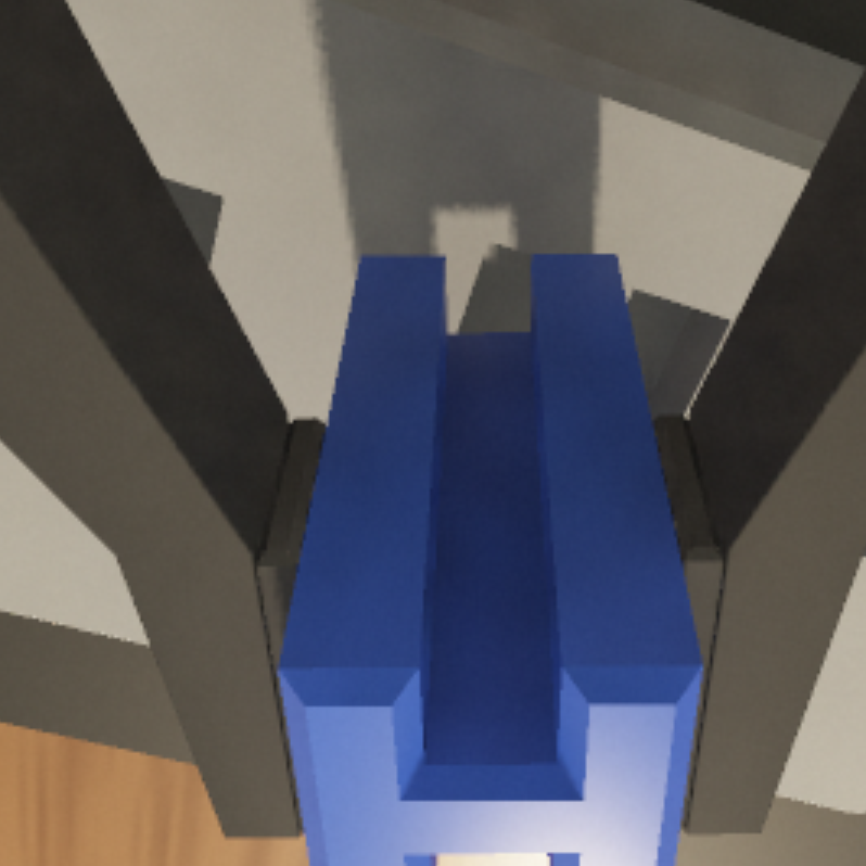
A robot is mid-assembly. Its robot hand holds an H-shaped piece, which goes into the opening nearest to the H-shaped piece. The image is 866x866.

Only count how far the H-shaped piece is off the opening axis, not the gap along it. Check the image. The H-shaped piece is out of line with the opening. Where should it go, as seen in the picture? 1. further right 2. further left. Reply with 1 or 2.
1
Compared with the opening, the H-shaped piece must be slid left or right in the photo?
Right
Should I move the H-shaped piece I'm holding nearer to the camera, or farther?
I should move it farther.
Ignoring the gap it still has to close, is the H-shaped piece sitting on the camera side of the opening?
Yes
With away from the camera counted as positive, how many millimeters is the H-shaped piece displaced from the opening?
-6.3 mm
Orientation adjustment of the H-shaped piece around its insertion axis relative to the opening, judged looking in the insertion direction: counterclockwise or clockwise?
clockwise
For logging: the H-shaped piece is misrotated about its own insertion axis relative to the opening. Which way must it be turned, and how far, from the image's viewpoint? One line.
clockwise 19 degrees
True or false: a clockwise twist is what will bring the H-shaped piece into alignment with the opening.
True
